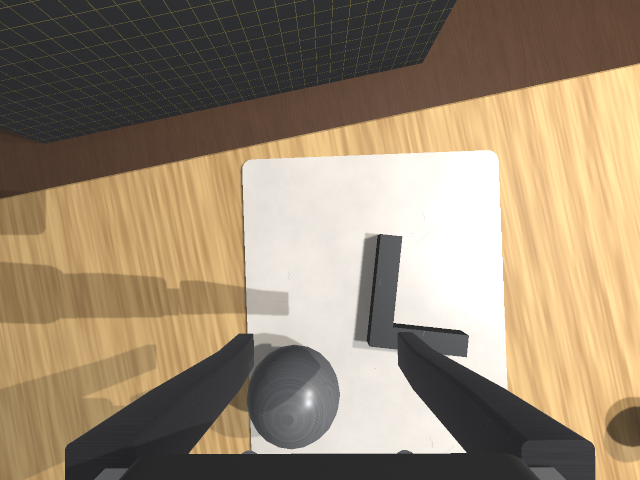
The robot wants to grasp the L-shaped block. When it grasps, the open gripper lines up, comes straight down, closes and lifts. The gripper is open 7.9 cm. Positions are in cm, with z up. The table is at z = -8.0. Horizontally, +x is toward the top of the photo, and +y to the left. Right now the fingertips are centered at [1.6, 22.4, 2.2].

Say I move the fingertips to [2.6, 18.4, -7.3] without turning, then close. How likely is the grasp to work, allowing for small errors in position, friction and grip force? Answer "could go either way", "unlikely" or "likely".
likely

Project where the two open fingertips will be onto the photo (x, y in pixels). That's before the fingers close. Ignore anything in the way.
[325, 300] and [417, 299]
